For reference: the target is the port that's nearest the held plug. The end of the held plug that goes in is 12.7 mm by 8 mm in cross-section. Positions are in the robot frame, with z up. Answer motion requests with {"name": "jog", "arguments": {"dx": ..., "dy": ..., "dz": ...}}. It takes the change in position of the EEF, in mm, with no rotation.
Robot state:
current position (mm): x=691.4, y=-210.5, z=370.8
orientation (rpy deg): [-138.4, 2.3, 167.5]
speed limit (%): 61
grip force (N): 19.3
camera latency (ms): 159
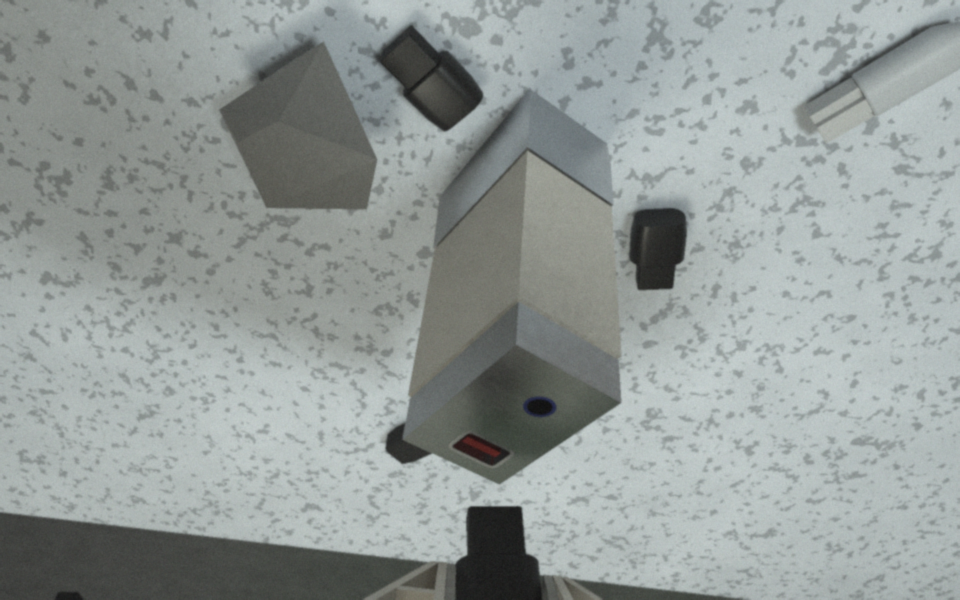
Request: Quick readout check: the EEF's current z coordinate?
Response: 370.8
